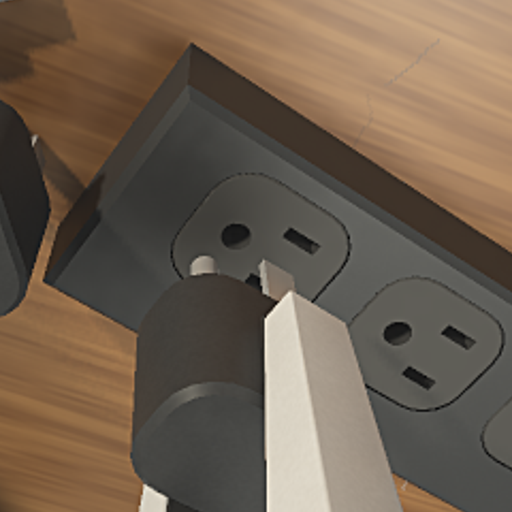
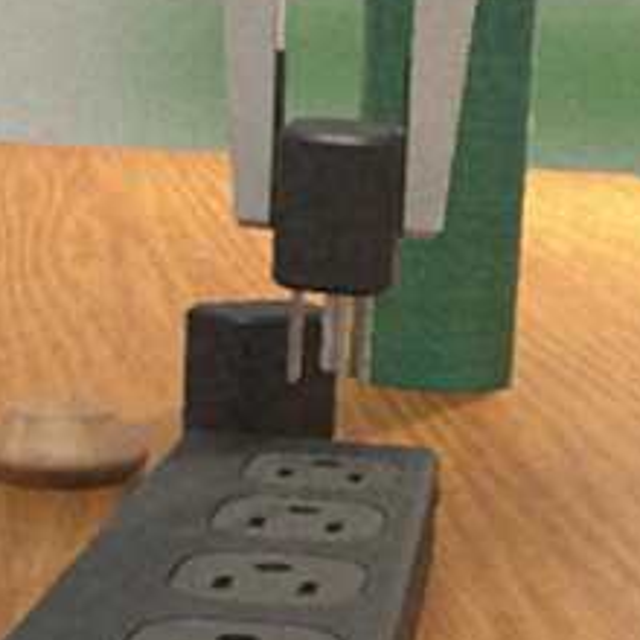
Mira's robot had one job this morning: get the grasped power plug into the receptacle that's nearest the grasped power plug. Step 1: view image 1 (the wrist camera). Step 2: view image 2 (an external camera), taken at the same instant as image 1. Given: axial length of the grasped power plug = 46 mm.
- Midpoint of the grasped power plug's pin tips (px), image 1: x=231, y=281
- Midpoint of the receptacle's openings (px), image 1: x=260, y=251
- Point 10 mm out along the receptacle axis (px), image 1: x=262, y=280
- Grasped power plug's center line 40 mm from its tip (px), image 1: x=245, y=440
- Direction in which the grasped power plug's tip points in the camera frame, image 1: [-0.07, -0.47, 0.88]
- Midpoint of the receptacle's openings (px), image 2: x=323, y=470
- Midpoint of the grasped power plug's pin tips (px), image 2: x=330, y=377
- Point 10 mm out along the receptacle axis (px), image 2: x=325, y=416
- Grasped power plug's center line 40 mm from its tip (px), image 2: x=342, y=160
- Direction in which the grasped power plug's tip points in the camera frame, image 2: [-0.08, 0.95, 0.31]
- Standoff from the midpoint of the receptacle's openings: 16.3 mm
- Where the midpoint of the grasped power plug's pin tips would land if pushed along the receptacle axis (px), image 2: x=326, y=462
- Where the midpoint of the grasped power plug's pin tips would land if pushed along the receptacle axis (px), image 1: x=231, y=234
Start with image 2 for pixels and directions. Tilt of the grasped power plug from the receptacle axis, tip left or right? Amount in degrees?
Left, 0.4 degrees
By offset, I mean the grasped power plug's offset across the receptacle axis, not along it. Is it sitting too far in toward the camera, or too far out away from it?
Too far out away from it
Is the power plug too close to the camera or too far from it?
Too far
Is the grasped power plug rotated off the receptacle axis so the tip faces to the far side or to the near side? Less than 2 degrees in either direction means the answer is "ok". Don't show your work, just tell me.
Far side
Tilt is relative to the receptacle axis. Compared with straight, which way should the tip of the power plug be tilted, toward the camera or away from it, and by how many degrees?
Toward the camera, 2.7°
